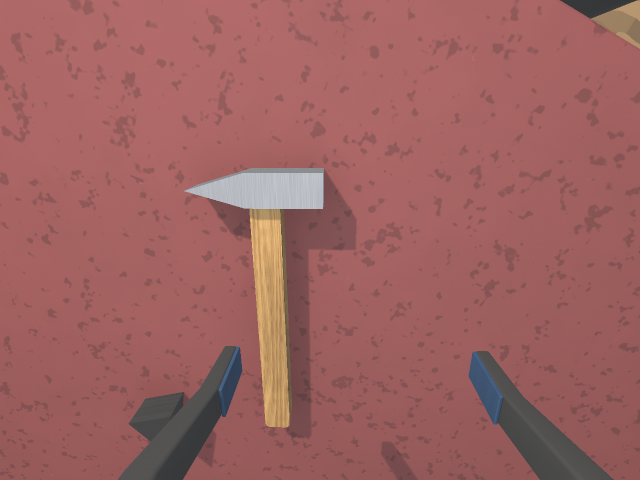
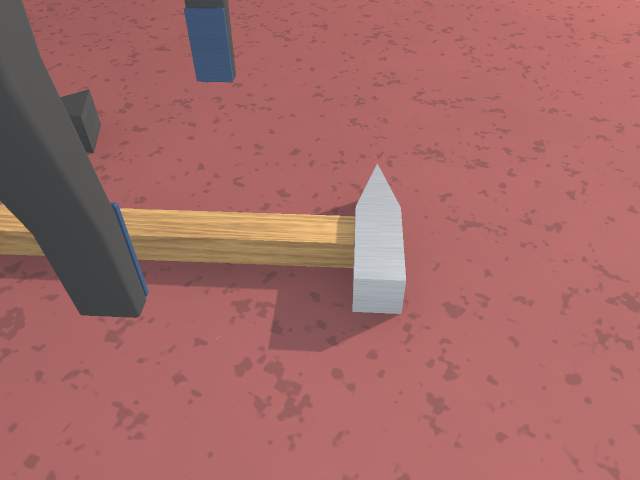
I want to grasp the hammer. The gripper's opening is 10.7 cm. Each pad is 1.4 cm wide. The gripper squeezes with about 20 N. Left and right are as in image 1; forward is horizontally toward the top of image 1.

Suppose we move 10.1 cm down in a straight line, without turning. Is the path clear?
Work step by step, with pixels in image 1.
Path of the gripper's tip: [354, 361] to [346, 271]
Height above the table: 8.9 cm to -1.2 cm
After 7.4 cm, a finger hits the hammer at [268, 278].
Answer: No.
